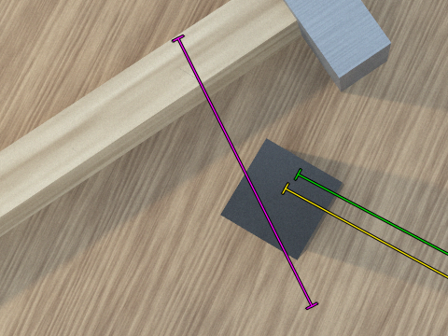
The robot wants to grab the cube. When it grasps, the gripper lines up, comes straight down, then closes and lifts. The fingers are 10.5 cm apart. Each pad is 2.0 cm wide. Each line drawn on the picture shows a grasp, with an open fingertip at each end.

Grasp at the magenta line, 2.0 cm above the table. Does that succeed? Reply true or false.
true
